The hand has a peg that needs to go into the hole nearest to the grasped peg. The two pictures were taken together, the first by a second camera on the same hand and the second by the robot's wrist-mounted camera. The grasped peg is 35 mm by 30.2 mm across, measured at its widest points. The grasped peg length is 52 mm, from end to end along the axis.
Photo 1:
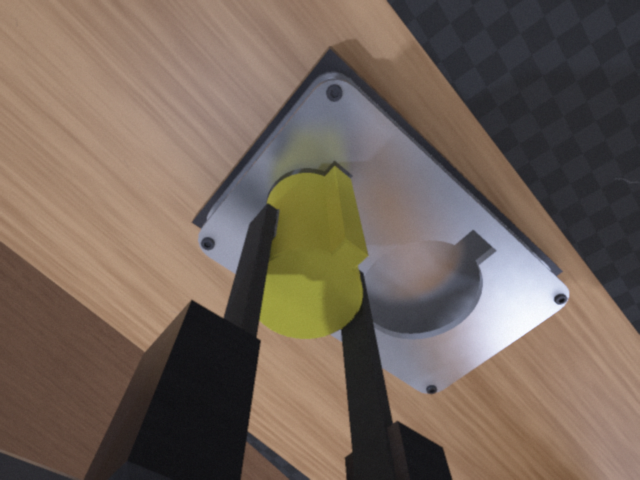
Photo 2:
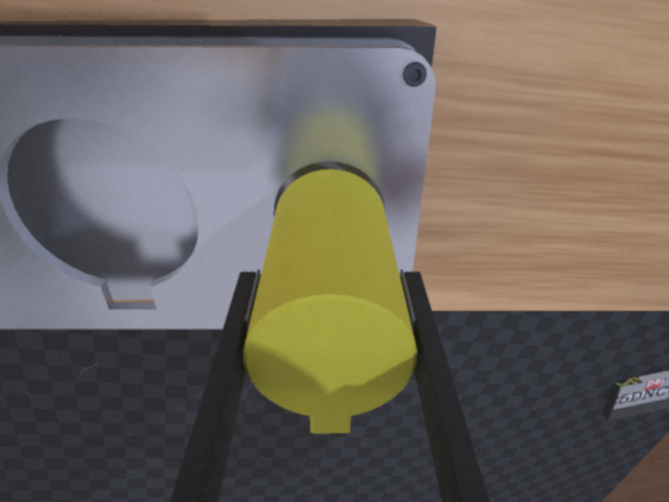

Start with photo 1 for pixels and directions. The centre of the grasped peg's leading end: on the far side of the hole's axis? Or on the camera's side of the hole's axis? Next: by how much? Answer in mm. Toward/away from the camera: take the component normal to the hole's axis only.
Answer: 0.2 mm to the camera's side
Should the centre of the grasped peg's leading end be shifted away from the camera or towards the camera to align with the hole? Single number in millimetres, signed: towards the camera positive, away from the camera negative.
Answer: -0.2
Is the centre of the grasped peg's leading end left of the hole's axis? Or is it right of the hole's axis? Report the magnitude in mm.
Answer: 0.2 mm left
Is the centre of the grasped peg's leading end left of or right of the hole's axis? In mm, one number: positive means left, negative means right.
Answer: +0.2
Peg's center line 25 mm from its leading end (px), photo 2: [330, 272]
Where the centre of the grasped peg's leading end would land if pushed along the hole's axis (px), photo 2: [330, 214]
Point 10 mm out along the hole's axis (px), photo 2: [329, 232]
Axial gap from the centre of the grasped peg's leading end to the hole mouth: 3.2 mm
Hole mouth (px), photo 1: [307, 207]
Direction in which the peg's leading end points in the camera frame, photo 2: [-0.01, -0.54, 0.84]
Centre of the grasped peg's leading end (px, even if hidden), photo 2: [330, 220]
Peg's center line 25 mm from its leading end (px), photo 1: [306, 244]
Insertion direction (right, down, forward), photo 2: [-0.01, -0.54, 0.84]
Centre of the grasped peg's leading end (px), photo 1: [306, 210]
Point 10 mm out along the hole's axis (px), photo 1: [307, 219]
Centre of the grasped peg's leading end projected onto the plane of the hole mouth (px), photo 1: [307, 206]
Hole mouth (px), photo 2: [329, 214]
